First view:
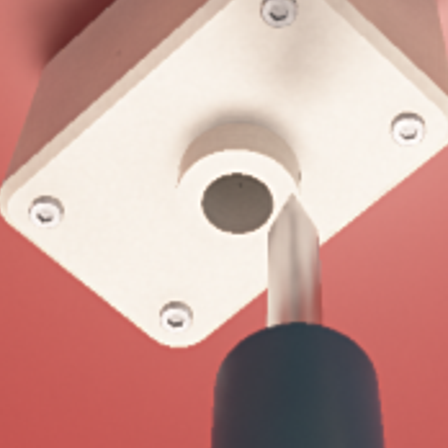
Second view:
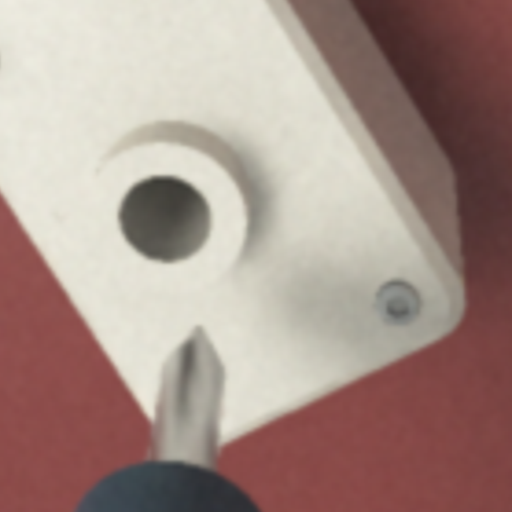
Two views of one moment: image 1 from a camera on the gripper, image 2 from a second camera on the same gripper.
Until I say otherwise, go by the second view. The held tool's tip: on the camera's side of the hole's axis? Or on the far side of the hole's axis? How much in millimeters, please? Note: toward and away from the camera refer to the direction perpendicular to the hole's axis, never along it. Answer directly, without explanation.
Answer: 6.0 mm to the far side

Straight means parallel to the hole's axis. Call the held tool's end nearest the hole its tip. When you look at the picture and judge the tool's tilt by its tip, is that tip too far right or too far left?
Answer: The tip is too far left.

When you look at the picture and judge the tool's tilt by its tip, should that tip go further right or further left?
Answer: The tip should go further right.

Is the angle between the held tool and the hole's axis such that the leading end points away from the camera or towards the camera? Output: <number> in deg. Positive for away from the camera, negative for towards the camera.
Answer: -1
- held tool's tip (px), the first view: [292, 196]
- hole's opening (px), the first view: [237, 203]
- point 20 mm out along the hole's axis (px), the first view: [228, 318]
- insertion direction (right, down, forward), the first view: [-0.01, -0.41, 0.91]
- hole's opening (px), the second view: [165, 219]
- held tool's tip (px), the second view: [199, 328]
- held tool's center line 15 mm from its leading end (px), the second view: [187, 422]
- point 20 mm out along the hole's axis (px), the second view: [133, 320]
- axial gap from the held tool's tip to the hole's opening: 6.2 mm
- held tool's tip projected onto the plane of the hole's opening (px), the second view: [207, 297]
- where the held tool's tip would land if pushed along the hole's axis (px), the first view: [292, 165]
